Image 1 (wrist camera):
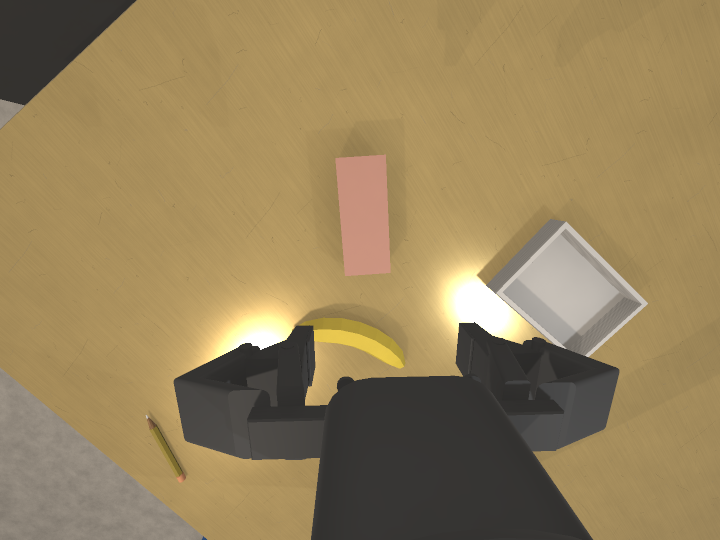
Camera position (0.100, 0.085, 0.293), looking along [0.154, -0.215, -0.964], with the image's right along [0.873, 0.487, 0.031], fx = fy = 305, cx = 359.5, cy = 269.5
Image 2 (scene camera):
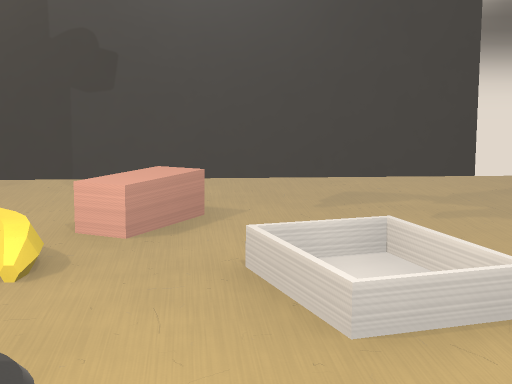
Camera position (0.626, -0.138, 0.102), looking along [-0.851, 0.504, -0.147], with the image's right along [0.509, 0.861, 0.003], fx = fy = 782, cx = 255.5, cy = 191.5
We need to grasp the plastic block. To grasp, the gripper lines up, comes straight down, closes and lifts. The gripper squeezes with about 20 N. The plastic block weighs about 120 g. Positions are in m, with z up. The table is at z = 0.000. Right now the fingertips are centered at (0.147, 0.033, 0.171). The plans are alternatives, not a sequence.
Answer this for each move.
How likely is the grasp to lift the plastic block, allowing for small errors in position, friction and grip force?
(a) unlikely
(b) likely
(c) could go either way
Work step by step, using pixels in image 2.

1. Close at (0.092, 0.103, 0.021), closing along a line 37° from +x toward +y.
Open fingertips: (133, 182) and (209, 186)
Their height above the table: 0.021 m
Way in: clear.
The fingers overlap it by 0.013 m from their tips.
Width at the pads: 0.040 m
Once gripped, the pads press on it head-on.
Weight: about 120 g
Center of mass: (143, 199), 0.045 m horizontally from the middle of where it's gripped
The pads can hold that.
Answer: b

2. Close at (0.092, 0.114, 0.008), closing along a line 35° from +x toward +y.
Open fingertips: (147, 198) and (221, 204)
Their height above the table: 0.008 m
Way in: clear.
The fingers overlap it by 0.026 m from their tips.
Width at the pads: 0.040 m
Once gripped, the pads press on it head-on.
Weight: about 120 g
Center of mass: (143, 199), 0.049 m horizontally from the middle of where it's gripped
The pads can hold that.
Answer: b

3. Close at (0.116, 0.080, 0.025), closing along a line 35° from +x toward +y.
Open fingertips: (117, 182) and (194, 187)
Their height above the table: 0.025 m
Way in: clear.
The fingers overlap it by 0.009 m from their tips.
Width at the pads: 0.040 m
Once gripped, the pads press on it head-on.
Weight: about 120 g
Center of mass: (143, 199), 0.013 m horizontally from the middle of where it's gripped
The pads can hold that.
Answer: b
